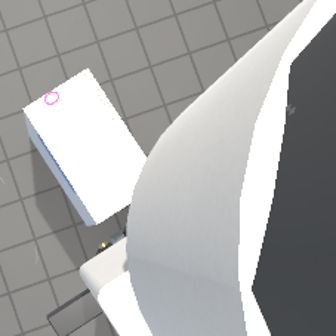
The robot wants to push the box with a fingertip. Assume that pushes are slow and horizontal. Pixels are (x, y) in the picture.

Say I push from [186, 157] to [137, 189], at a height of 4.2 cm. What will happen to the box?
It slides, and turns clockwise by about 25° (seen from above).

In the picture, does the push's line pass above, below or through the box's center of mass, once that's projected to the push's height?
Below it

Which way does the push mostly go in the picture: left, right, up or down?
left
